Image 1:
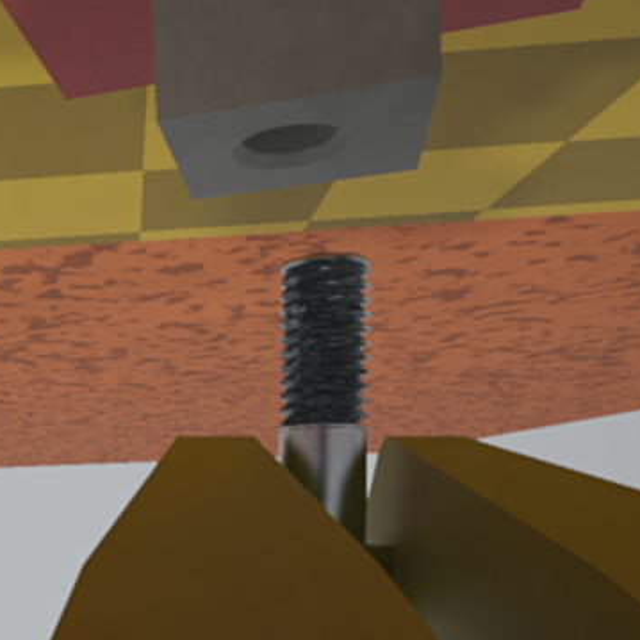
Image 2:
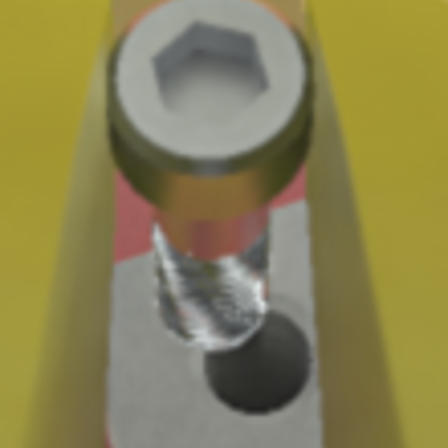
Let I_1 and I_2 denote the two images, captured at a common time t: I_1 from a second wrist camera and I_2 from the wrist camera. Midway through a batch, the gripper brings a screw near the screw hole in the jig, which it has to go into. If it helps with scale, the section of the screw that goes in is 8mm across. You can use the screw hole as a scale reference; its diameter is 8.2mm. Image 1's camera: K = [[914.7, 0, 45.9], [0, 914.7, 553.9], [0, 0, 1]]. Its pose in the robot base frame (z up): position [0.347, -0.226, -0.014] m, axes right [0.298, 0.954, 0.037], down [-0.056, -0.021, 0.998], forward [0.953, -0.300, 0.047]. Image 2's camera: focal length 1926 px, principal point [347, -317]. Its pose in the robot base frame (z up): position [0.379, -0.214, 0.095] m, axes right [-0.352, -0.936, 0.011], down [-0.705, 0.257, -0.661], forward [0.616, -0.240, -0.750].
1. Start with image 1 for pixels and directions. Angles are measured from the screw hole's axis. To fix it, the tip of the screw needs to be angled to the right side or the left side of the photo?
It needs to be angled to the left side.
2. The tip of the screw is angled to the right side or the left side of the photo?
It is angled to the right side.
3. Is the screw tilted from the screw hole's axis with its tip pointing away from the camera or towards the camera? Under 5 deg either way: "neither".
neither
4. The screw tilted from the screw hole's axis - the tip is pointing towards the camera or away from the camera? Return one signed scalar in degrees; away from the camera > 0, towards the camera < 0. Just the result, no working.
1
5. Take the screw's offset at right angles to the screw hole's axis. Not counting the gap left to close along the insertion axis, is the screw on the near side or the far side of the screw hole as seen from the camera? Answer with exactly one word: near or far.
far
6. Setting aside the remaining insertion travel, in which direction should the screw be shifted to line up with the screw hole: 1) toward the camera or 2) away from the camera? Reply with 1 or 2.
1
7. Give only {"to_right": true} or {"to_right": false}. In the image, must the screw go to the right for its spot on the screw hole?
{"to_right": false}
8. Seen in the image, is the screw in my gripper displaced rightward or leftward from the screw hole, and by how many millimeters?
Rightward, 2.8 mm
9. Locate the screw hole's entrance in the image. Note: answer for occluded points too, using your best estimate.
[289, 147]
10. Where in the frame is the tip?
[324, 263]
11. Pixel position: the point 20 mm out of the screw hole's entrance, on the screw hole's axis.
[294, 371]
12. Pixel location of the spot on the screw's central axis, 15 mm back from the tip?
[322, 430]
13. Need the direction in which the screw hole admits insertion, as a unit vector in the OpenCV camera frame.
[-0.04, -1.00, -0.05]
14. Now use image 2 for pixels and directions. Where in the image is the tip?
[212, 298]
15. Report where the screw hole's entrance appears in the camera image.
[257, 355]
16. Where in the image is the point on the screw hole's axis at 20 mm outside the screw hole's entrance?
[250, 236]
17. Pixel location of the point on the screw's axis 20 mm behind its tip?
[211, 166]
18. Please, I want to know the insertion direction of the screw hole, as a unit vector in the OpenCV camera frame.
[-0.01, 0.66, 0.75]
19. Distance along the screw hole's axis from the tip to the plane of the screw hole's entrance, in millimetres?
10.4 mm
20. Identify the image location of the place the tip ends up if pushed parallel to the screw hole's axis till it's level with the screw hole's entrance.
[218, 357]
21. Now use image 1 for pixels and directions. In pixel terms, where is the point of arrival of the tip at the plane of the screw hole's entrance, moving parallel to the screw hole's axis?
[322, 146]
